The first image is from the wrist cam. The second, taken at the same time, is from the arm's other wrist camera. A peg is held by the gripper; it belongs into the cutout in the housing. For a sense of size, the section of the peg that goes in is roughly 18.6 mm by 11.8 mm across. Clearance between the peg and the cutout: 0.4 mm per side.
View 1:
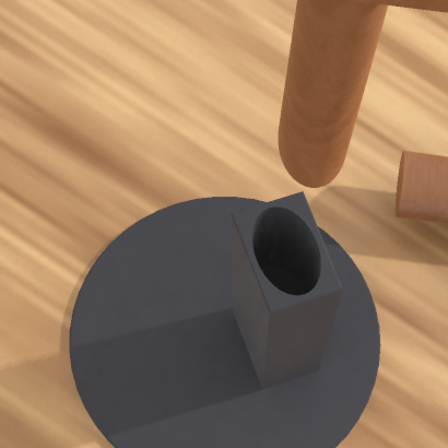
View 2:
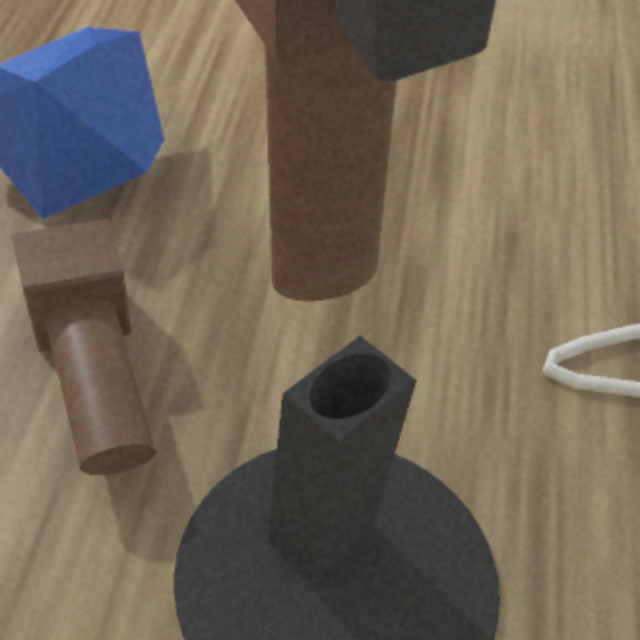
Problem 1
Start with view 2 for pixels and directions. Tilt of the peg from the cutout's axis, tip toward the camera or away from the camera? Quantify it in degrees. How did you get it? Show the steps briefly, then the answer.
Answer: If it were straight, the peg would be seen about 45° from end-on
It's seen about 45° from end-on
Its rear end leans 45 - 45 = 0°
=> 0°

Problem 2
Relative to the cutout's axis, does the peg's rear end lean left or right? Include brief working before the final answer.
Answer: Tip at (325, 272)
30 mm back along its center line: (331, 117)
If it were straight, that would be at (346, 120)
The difference has a component of 15.7 px left
At about 7.19 px/mm, that's 15.7 / 7.19 = 2.2 mm
Its rear end leans asin(2.2 / 30) = 4° that way, so its tip points right
=> Left

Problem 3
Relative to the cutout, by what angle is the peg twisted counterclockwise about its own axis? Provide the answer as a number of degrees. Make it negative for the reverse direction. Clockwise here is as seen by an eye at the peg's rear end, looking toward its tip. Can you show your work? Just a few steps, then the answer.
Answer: Across its tip, its midline runs from (273, 287) to (375, 258)
Matched to the cutout, that would run from (285, 301) to (362, 246)
So it's rolled about 23° clockwise
=> -23

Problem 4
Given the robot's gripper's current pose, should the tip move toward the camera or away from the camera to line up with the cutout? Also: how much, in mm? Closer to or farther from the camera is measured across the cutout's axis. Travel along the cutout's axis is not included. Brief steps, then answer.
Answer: View 2: tip at (325, 272), cutout at (350, 385)
View 1: tip at (312, 138), cutout at (286, 250)
Let g be the gap along the axis, d the offset away from view 2's camera, and s the offset to the right in view 2
s ≈ -7.9 mm
In view 2 it looks 17.5 mm out along the axis: 0.61 g + 0.79 d + 0.03 s = 17.5
In view 1 it looks 19.0 mm out along the axis: 0.38 g - 0.42 d - 0.82 s = 19.0
Solving: g = 31.2 mm, d = -1.6 mm
=> Away, 1.6 mm

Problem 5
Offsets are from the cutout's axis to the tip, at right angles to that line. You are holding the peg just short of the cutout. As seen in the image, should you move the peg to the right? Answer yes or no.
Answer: Yes
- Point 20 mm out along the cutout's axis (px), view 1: (291, 207)
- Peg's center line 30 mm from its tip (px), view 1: (338, 20)
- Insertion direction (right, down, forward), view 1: [-0.13, 0.24, 0.96]
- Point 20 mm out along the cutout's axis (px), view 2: (364, 317)
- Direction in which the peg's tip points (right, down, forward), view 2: [-0.03, 0.58, 0.81]
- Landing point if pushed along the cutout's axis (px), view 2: (309, 385)
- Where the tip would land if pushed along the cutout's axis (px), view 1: (301, 216)
